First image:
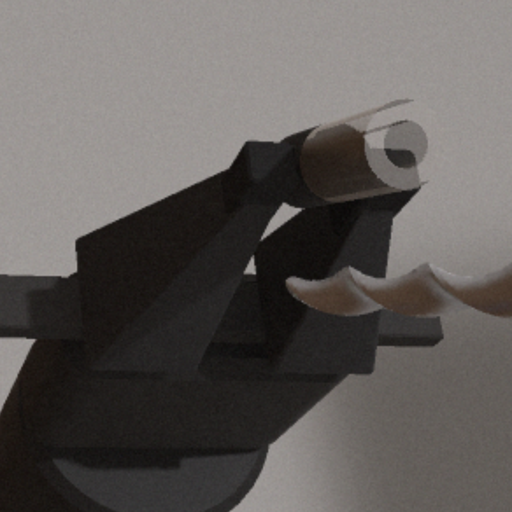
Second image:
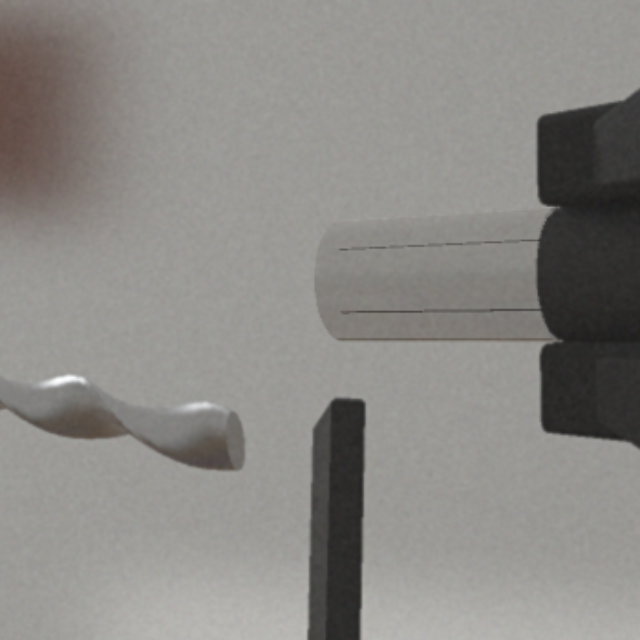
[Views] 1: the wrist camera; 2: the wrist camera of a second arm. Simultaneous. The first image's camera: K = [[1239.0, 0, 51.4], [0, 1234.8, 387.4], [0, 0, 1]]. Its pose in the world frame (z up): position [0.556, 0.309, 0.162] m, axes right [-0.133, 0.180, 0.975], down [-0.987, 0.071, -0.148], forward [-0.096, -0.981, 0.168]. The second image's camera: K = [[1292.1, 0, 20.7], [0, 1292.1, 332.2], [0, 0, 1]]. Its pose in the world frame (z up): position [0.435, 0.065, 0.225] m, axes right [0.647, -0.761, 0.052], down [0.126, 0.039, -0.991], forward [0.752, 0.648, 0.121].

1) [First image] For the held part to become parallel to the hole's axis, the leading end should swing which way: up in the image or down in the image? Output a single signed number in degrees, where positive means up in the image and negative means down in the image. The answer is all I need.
-1
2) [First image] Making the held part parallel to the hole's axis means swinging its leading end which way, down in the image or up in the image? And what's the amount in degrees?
down, 1°
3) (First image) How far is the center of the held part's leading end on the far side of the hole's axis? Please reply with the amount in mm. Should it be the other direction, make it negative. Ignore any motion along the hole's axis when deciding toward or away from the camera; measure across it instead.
-20
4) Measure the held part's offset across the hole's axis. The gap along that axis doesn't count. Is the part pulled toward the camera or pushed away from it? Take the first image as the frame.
pulled
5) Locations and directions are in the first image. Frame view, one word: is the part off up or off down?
down
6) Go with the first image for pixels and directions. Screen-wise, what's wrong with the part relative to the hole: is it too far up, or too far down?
It's too far down on the screen.
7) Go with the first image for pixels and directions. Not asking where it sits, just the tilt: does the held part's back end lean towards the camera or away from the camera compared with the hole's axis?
away
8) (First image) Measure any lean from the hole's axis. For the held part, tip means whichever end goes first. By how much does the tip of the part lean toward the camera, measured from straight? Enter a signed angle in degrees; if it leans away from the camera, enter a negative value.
7°
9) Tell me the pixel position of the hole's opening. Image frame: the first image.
x=405, y=144
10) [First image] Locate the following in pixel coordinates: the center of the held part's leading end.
x=303, y=291
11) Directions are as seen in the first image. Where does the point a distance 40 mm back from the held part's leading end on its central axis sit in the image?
x=483, y=289
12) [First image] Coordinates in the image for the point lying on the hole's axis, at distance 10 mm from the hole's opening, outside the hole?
x=440, y=135
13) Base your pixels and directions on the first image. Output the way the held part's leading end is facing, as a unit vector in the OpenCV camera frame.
[-0.34, -0.07, 0.94]
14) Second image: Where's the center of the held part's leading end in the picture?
x=235, y=441
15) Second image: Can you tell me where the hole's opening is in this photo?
x=343, y=280
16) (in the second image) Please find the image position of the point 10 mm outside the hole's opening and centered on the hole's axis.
x=264, y=283
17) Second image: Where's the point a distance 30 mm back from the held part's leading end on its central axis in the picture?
x=11, y=393
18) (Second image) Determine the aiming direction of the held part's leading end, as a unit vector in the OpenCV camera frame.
[0.76, 0.13, -0.64]
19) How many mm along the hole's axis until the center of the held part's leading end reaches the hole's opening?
1 mm
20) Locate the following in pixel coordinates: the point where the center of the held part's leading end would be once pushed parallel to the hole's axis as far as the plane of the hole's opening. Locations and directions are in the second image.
x=240, y=441
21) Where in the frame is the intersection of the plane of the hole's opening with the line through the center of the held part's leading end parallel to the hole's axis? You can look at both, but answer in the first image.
x=302, y=291
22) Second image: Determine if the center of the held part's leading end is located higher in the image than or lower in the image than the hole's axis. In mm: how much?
lower, 17 mm
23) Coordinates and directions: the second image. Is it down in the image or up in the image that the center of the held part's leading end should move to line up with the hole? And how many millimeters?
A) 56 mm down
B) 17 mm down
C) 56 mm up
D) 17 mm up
D
